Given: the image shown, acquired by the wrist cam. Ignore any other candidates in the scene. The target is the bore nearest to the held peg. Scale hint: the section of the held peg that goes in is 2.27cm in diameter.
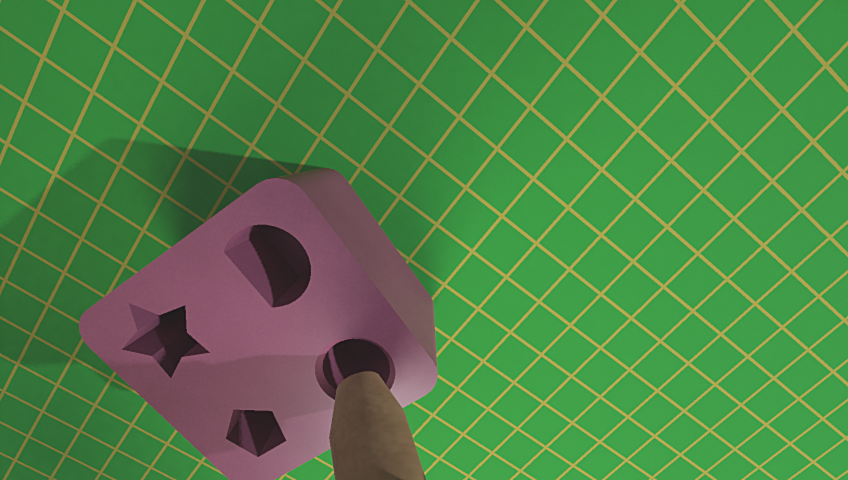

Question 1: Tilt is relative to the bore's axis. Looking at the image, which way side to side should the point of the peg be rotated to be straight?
Right
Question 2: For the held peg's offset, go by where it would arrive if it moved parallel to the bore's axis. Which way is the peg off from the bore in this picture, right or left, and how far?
Right, 2.4 mm
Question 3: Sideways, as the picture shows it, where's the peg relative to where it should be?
Too far right
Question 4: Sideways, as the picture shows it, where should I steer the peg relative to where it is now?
Further left
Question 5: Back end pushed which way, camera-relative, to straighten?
Toward the camera.
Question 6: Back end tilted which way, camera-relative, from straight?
Away from the camera.
